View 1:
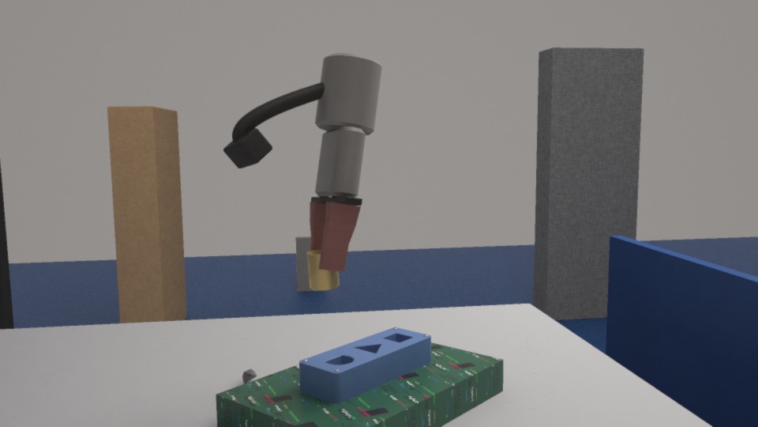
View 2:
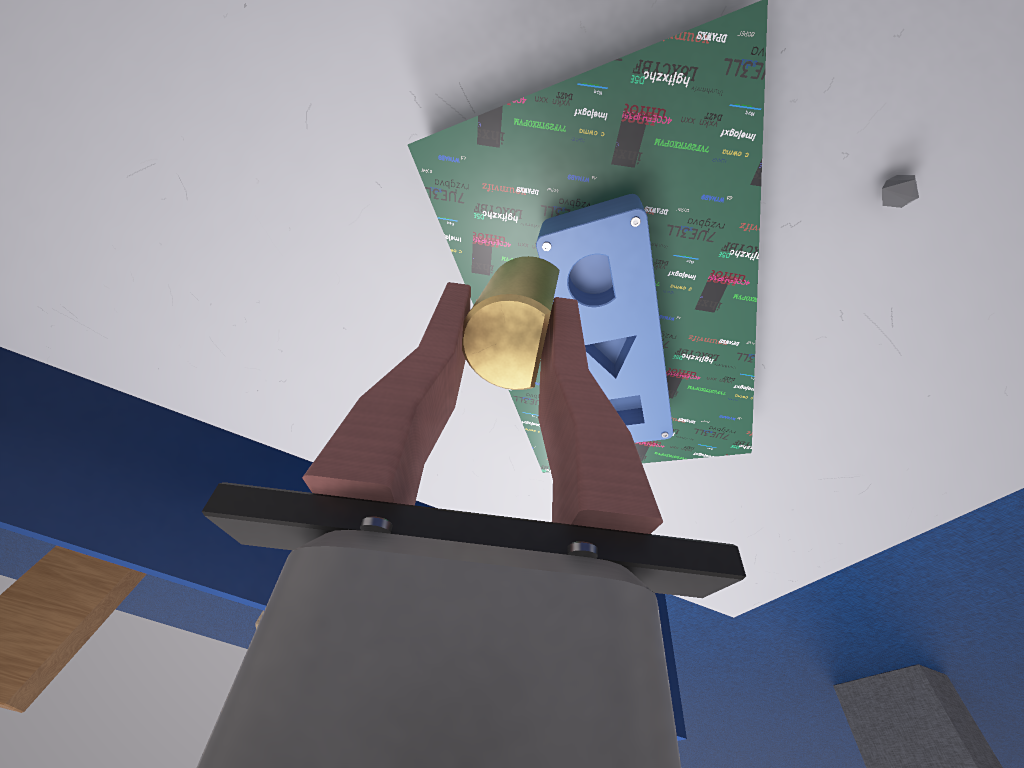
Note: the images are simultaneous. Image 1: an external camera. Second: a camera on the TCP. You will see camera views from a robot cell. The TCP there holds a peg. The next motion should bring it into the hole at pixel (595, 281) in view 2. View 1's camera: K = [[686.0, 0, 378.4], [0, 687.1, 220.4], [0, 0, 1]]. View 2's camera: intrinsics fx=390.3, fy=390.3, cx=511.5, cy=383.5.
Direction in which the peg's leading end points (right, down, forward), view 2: [0.17, -0.55, 0.82]
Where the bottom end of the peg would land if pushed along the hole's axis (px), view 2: [548, 224]
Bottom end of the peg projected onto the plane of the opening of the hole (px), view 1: [326, 372]

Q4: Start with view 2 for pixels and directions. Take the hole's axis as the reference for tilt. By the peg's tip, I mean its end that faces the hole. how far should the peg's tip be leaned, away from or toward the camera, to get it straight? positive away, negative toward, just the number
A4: -4°
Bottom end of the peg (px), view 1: [324, 287]
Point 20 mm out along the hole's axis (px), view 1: [339, 340]
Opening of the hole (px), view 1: [339, 359]
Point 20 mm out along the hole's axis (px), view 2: [596, 298]
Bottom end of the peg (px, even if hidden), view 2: [529, 297]
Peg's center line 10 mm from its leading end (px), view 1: [323, 276]

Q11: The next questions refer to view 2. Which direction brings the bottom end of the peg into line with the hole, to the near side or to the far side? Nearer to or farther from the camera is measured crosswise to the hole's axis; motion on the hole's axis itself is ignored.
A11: Far side

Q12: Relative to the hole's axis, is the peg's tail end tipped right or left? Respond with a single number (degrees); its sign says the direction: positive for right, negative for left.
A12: -1
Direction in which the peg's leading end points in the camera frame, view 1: [0.06, 0.98, 0.19]

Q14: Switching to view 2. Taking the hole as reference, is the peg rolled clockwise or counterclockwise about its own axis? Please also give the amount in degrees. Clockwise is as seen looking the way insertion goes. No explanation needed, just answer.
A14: 26 degrees clockwise

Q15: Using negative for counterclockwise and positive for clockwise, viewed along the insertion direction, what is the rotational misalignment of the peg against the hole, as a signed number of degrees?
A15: +26°

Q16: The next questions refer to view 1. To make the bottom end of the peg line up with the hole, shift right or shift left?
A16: Right

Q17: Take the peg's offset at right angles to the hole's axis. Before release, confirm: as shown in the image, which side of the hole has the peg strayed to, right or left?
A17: Left

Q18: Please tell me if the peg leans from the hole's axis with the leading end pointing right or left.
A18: Right

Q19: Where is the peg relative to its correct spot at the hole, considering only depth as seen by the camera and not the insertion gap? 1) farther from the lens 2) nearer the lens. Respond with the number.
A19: 2

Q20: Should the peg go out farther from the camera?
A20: Yes
